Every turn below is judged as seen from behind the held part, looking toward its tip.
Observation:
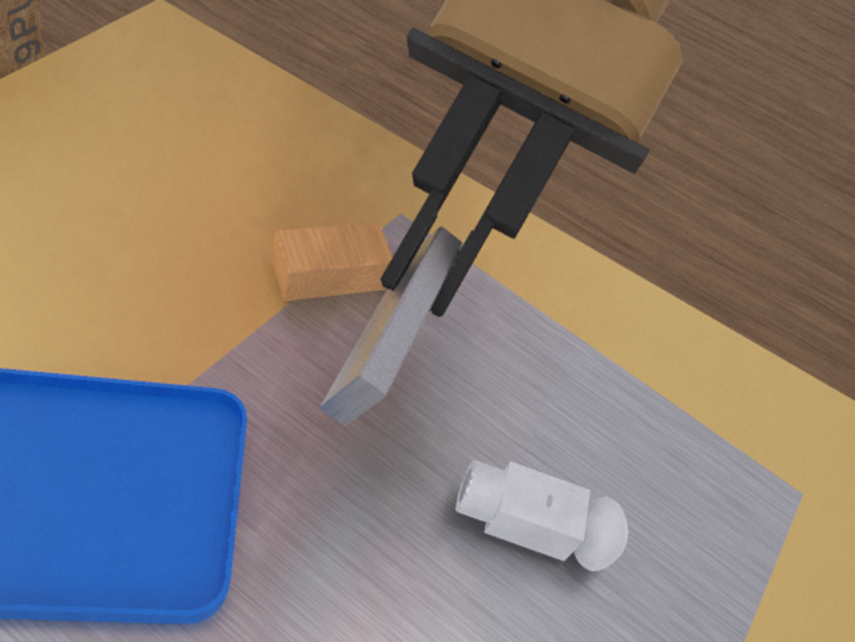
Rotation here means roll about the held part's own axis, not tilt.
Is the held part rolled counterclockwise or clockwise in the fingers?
Counterclockwise
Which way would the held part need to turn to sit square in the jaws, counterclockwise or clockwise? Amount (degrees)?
19° clockwise
